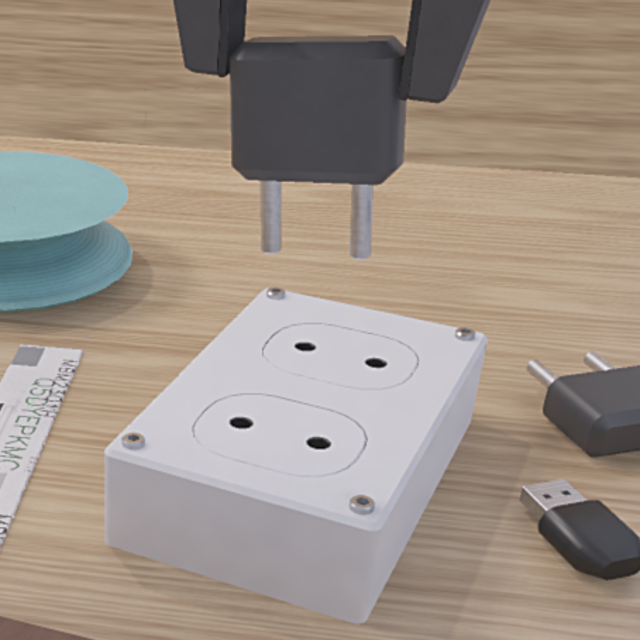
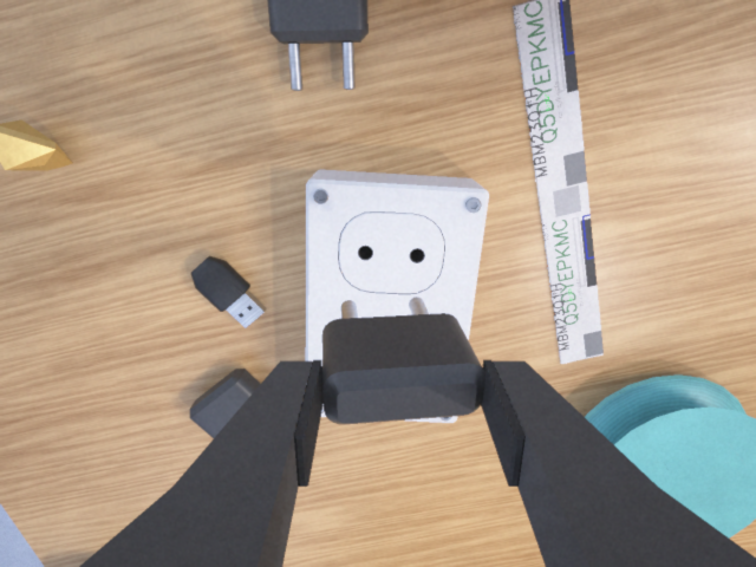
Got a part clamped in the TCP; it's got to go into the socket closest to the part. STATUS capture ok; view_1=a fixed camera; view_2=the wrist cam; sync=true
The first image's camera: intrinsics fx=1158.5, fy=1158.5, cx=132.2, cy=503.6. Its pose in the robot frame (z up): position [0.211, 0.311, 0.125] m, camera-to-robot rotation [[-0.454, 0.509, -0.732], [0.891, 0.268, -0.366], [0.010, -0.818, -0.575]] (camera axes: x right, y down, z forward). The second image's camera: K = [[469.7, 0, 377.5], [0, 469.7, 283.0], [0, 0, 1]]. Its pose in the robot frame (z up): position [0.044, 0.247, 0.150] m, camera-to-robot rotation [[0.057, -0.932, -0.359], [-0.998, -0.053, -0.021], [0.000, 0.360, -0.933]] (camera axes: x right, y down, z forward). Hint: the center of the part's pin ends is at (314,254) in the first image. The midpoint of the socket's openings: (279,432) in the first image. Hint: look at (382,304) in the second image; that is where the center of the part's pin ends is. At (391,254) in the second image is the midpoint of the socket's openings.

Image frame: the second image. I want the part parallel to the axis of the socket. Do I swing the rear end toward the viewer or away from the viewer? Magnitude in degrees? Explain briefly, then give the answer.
Tip at (382,304)
30 mm back along its center line: (398,368)
If it were straight, that would be at (383,359)
The difference has a component of 10.6 px away from the viewer
At about 3.93 px/mm, that's 10.6 / 3.93 = 2.7 mm
Its rear end leans asin(2.7 / 30) = 5° that way, so its tip points toward the viewer
Answer: Toward, 5°
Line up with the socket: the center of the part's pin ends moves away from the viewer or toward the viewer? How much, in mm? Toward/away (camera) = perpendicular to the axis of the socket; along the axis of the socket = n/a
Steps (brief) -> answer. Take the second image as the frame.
The second image: tip at (382,304), socket at (391,254)
The first image: tip at (314,254), socket at (279,432)
Let g be the gap along the axis, d the offset away from the second image's camera, and s the offset to the right in the second image
s ≈ -3.7 mm
In the second image it looks 13.7 mm out along the axis: 0.3 g + 0.95 d + 0.03 s = 13.7
In the first image it looks 37.4 mm out along the axis: 0.86 g + 0.51 d + 0.1 s = 37.4
Solving: g = 43.4 mm, d = 0.8 mm
Answer: Toward, 0.8 mm
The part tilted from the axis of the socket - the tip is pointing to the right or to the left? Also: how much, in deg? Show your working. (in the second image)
Tip at (382,304)
30 mm back along its center line: (398,368)
If it were straight, that would be at (383,359)
The difference has a component of 14.4 px to the right
At about 4.51 px/mm, that's 14.4 / 4.51 = 3.2 mm
Its rear end leans asin(3.2 / 30) = 6° that way, so its tip points to the left
Answer: Left, 6°
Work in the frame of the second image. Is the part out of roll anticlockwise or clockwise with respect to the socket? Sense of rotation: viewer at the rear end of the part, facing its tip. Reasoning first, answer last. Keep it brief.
Across its tip, its midline runs from (341,306) to (423,302)
Matched to the socket, that would run from (341,304) to (423,304)
So it's rolled about 3° anticlockwise
Answer: Anticlockwise
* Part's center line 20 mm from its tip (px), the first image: (316,156)
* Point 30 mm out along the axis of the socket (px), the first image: (291,313)
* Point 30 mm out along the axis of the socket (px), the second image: (393,283)
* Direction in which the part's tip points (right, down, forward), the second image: [-0.11, -0.43, 0.89]
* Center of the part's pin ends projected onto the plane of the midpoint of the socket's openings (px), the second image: (381,256)
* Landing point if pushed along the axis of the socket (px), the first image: (295,434)
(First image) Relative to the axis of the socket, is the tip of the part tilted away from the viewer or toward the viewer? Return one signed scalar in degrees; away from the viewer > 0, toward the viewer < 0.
-6
